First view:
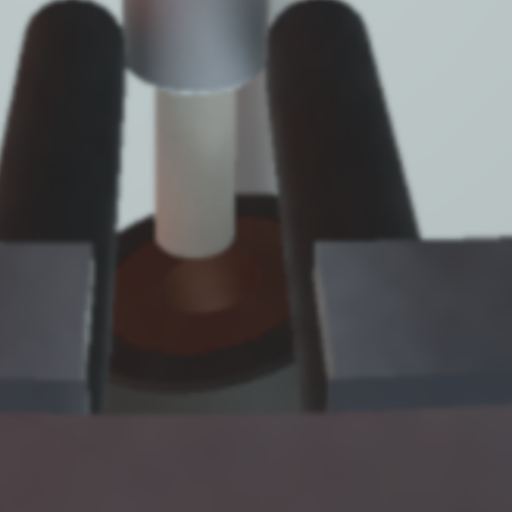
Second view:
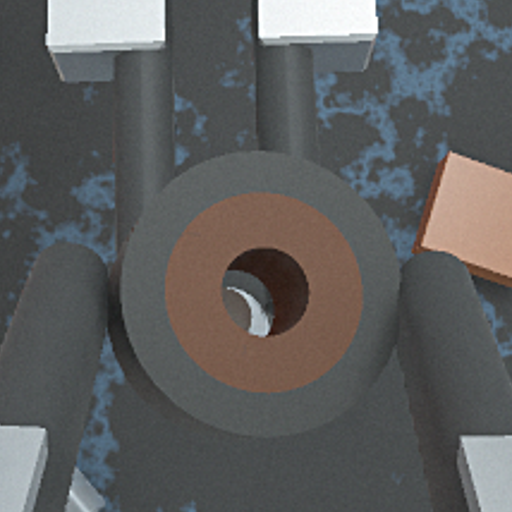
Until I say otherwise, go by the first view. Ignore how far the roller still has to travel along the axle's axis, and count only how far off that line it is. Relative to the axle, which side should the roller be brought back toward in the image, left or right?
Left
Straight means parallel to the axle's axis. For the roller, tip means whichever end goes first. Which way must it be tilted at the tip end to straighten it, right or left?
right
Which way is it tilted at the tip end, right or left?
left
